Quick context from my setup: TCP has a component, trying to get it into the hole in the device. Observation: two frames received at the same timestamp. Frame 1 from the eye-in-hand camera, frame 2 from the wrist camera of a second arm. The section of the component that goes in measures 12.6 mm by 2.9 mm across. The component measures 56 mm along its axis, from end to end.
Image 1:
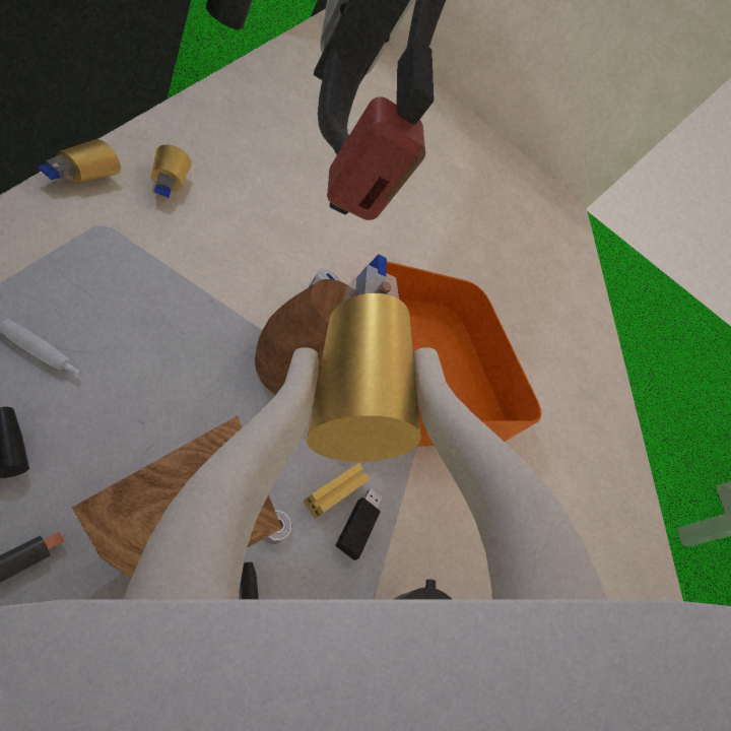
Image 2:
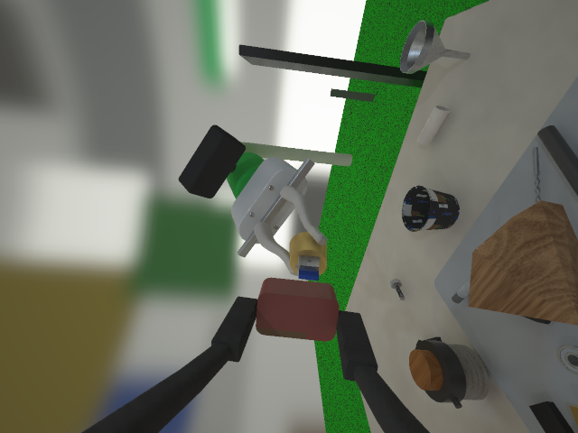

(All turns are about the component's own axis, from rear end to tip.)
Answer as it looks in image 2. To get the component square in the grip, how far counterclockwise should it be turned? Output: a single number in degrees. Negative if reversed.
-32
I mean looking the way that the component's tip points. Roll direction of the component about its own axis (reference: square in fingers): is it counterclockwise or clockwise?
Clockwise
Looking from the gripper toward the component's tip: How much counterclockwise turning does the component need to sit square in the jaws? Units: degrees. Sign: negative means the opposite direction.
32
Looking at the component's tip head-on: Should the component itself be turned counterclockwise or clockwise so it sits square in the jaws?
Clockwise
